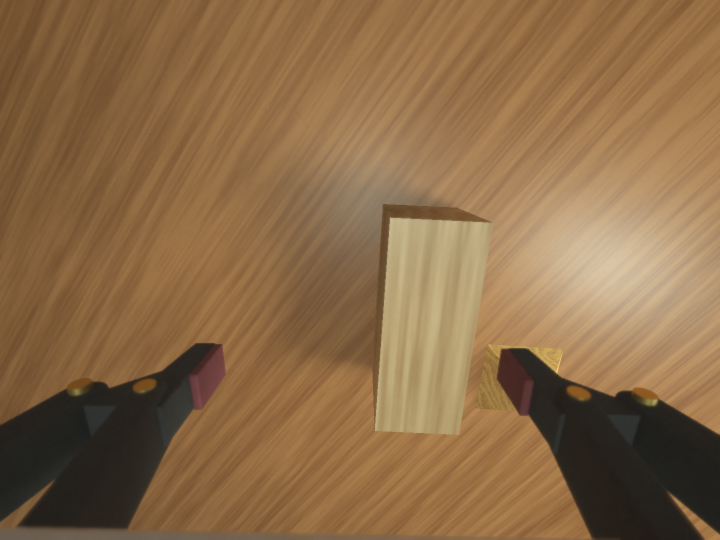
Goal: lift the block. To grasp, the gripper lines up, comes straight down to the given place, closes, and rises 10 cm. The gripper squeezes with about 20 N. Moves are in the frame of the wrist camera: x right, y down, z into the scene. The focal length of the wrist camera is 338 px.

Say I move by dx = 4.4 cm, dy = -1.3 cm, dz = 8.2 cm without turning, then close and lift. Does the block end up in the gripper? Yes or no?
Yes

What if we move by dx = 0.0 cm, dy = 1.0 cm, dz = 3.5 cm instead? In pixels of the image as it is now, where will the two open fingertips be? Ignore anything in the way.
[258, 361] and [463, 365]

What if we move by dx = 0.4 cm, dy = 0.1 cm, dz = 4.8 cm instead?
[276, 334] and [464, 337]

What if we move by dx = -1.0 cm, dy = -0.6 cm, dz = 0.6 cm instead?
[201, 335] and [458, 339]

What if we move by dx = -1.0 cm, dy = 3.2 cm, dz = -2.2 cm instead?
[146, 514] and [493, 521]
